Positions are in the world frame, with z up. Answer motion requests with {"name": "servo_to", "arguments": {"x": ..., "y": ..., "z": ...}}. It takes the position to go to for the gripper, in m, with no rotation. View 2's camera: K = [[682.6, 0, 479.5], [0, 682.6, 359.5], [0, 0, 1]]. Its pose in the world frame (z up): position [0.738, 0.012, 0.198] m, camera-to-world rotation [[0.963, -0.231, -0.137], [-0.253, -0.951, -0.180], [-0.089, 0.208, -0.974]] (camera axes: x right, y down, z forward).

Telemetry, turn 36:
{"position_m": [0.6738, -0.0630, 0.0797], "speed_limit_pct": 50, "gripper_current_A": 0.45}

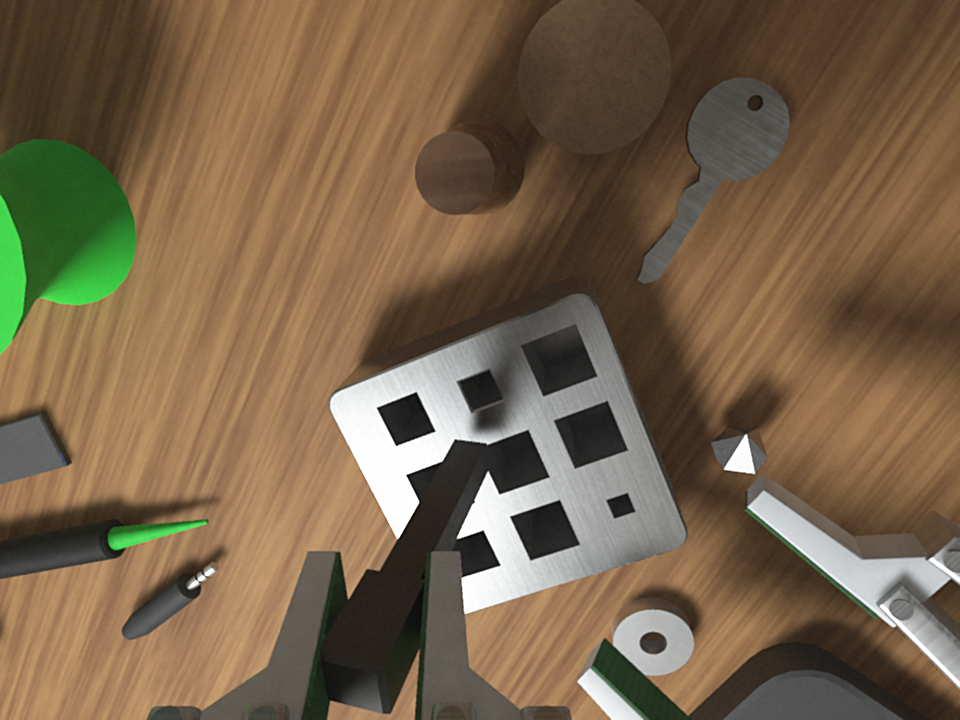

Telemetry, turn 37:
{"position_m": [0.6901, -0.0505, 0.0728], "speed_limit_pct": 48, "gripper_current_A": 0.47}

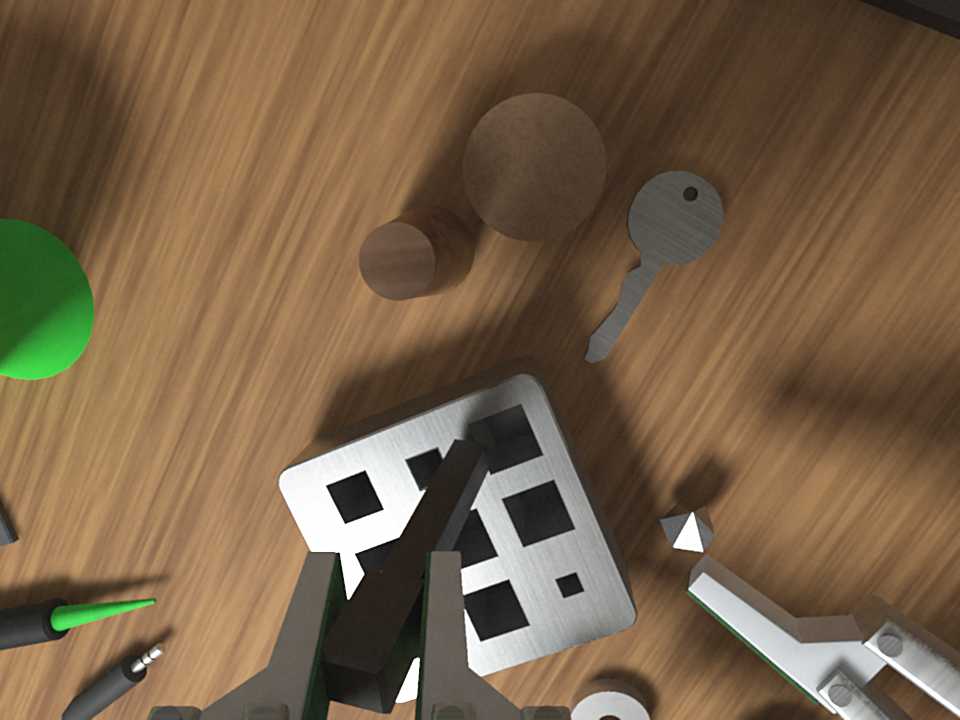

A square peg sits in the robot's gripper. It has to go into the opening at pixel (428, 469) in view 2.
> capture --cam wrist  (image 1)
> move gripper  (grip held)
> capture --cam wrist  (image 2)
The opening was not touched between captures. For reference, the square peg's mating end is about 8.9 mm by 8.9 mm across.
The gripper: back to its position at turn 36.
{"name": "servo_to", "arguments": {"x": 0.6738, "y": -0.0630, "z": 0.0797}}
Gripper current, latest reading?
0.47 A
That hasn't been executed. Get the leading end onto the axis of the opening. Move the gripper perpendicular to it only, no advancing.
{"name": "servo_to", "arguments": {"x": 0.6771, "y": -0.0529, "z": 0.0728}}
